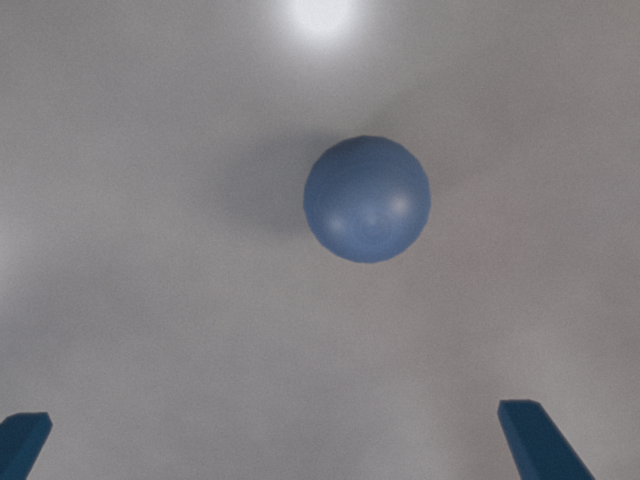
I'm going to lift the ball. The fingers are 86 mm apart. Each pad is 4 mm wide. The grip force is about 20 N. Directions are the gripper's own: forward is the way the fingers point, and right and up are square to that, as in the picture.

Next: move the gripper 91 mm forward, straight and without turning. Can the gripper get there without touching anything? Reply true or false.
false

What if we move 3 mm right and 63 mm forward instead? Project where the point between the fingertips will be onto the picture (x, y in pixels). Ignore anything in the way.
[299, 245]

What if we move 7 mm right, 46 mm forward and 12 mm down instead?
[314, 310]
